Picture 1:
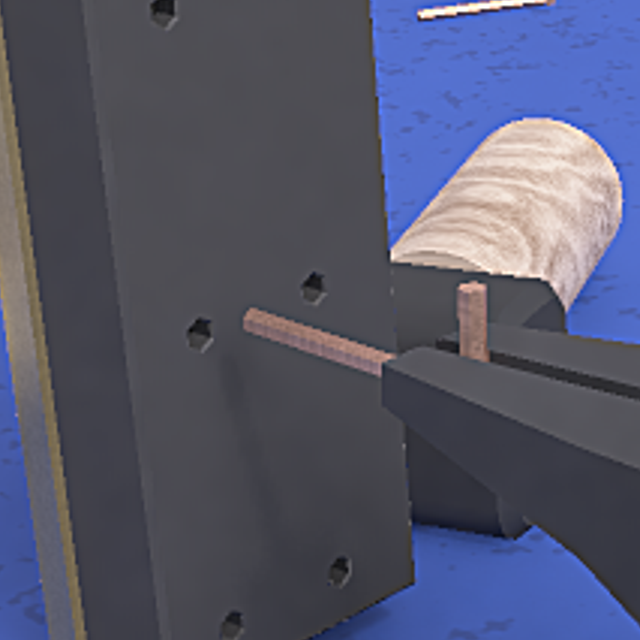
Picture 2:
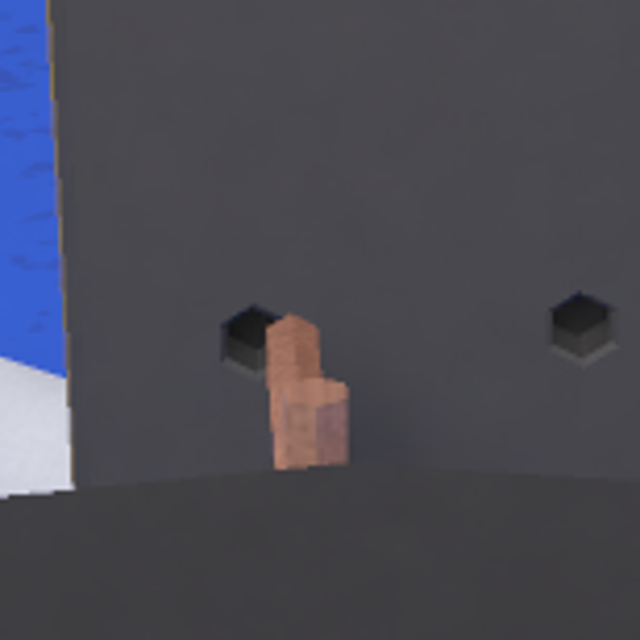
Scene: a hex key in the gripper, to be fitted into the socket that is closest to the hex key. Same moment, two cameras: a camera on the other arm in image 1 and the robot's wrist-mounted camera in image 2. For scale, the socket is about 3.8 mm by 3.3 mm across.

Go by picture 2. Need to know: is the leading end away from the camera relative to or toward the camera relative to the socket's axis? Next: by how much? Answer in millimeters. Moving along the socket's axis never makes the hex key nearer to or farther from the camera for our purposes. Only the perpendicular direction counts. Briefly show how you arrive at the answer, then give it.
Picture 2: leading end at [291, 339], socket at [255, 342]
Picture 1: leading end at [251, 320], socket at [200, 335]
Let g be the gap along the axis, d the offset away from picture 2's camera, and s the offset to the right in picture 2
s ≈ 2.0 mm
In picture 2 it looks -0.2 mm out along the axis: 0.37 g + 0.93 d - 0.01 s = -0.2
In picture 1 it looks 4.9 mm out along the axis: 0.68 g + 0.37 d + 0.64 s = 4.9
Solving: g = 6.9 mm, d = -3.0 mm
=> 3.0 mm toward
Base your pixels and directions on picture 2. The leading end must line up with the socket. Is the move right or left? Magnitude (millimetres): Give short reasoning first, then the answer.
Leading end at [291, 339], socket at [255, 342]
Gap along the axis ≈ 7.0 mm
Pushed straight in, it lands at [291, 292]
Its miss has a component of 35.4 px right
Scale that way ≈ 17.91 px/mm
Offset = 35.4 / 17.91 = 2.0 mm
=> 2.0 mm left
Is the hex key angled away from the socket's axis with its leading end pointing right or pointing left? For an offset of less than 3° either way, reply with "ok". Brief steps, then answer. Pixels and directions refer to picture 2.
Leading end at [291, 339]
10 mm back along its center line: [297, 416]
If it were straight, that would be at [292, 412]
The difference has a component of 5.3 px right
At about 19.7 px/mm, that's 5.3 / 19.7 = 0.3 mm
Its back end leans asin(0.3 / 10) = 2° that way, so its leading end points left
=> ok
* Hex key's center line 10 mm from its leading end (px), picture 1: [310, 340]
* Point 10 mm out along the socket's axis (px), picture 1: [256, 354]
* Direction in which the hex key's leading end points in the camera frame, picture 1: [-0.74, -0.24, 0.63]
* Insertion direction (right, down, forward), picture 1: [-0.72, -0.23, 0.65]
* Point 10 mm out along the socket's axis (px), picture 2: [254, 412]
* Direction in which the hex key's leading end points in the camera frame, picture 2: [-0.06, -0.23, 0.97]
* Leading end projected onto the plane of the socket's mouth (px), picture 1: [211, 307]
